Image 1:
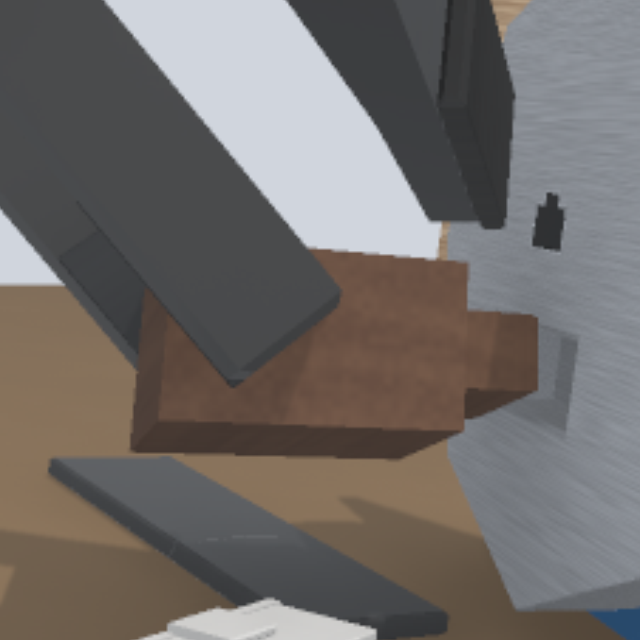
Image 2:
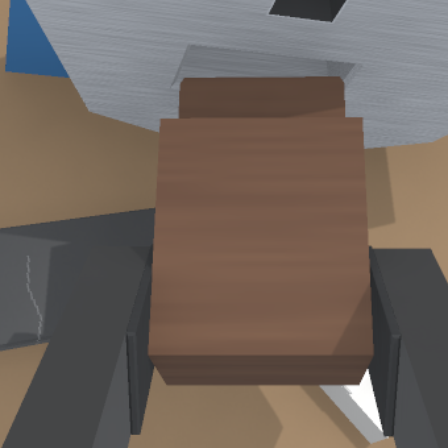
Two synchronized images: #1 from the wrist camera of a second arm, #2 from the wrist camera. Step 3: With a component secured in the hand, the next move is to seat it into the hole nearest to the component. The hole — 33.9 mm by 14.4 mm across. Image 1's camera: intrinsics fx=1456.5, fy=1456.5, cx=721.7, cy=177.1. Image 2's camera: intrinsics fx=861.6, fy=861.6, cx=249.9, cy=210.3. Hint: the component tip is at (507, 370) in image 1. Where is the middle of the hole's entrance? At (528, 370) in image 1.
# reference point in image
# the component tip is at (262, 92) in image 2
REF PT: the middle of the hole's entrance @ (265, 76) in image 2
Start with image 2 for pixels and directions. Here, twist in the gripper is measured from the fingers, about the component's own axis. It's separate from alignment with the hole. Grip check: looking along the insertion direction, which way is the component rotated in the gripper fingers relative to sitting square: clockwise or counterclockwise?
Counterclockwise

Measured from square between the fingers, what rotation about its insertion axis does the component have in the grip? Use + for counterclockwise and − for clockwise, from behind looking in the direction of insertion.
2°

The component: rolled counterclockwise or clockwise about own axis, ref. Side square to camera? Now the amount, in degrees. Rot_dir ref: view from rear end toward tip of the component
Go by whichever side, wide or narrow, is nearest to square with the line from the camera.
Counterclockwise, 1°

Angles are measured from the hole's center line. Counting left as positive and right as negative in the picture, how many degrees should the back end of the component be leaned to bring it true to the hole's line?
-4°

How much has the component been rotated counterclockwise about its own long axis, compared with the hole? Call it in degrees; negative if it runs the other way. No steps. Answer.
18
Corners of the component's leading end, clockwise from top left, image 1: (479, 351), (538, 318), (537, 390), (478, 417)
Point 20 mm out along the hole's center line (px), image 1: (414, 362)
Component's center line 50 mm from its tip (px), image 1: (193, 352)
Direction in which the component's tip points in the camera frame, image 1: [0.89, 0.11, 0.44]
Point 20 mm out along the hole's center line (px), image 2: (272, 166)
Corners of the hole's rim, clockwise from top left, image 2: (192, 47), (357, 66), (330, 101), (175, 86)
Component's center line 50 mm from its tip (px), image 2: (261, 336)
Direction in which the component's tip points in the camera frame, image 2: [0.01, -0.93, 0.38]
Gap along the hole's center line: 3.5 mm
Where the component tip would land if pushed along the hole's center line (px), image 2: (261, 76)
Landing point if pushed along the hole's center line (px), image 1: (526, 371)

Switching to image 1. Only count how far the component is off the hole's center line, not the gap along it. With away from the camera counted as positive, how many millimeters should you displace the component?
-0.9 mm
